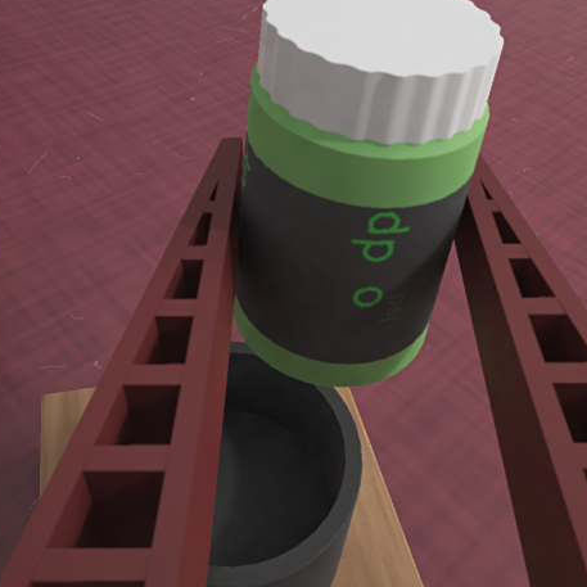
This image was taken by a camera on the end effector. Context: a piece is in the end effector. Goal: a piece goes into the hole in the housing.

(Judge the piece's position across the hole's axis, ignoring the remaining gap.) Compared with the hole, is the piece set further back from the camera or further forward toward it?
Further back

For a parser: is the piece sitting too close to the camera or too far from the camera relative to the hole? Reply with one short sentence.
It is too far from the camera.

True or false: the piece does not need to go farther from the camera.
True

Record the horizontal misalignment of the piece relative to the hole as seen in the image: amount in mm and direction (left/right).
16.8 mm right

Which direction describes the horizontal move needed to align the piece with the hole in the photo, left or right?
Left
